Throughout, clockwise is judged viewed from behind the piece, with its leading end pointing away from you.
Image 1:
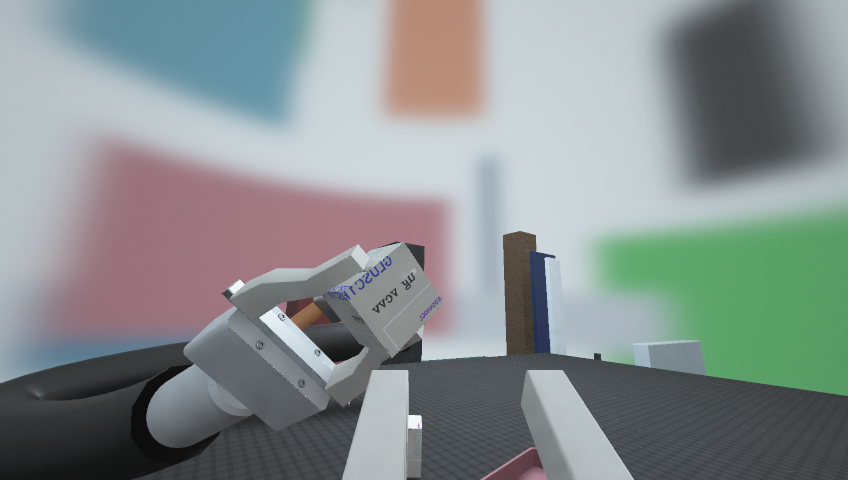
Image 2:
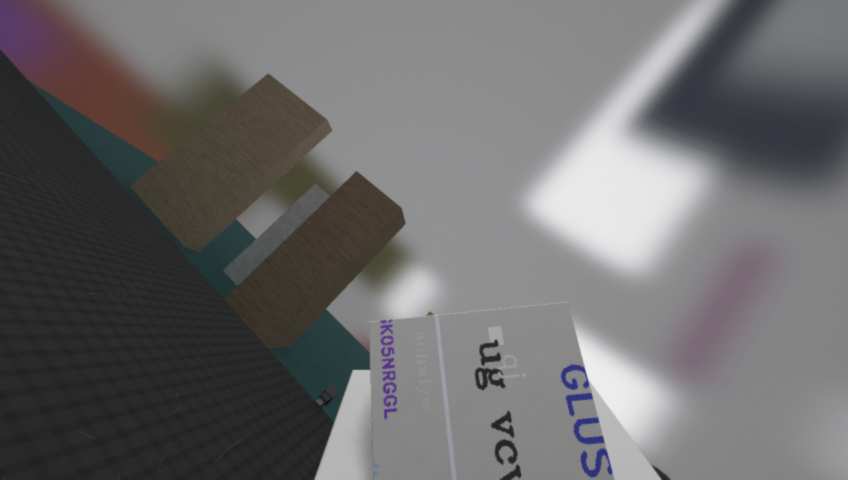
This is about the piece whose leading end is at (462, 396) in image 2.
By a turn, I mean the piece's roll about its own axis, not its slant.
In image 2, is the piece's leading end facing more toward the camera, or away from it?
Away
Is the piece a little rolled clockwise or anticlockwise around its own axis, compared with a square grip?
Anticlockwise
